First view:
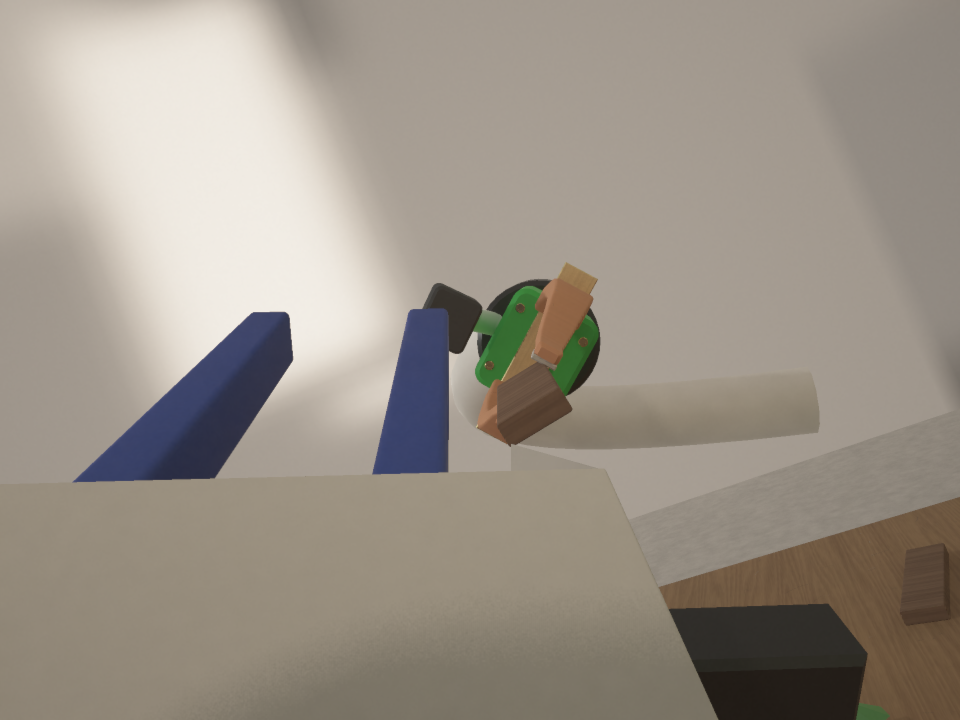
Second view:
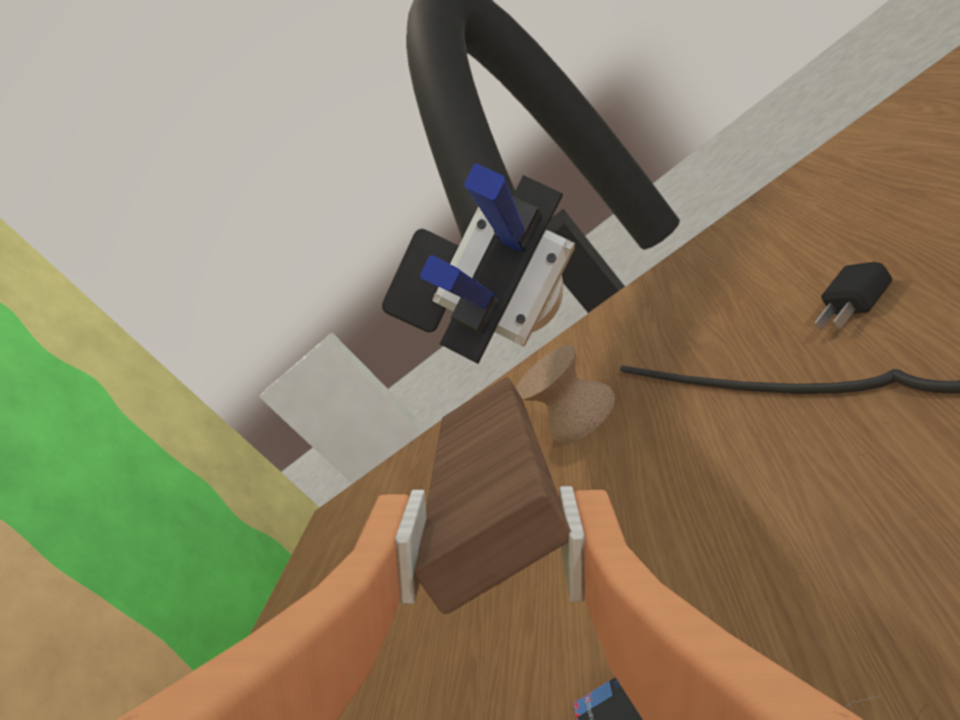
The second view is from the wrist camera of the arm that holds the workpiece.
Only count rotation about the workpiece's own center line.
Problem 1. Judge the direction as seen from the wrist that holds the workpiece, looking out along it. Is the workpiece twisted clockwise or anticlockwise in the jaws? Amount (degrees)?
30° anticlockwise
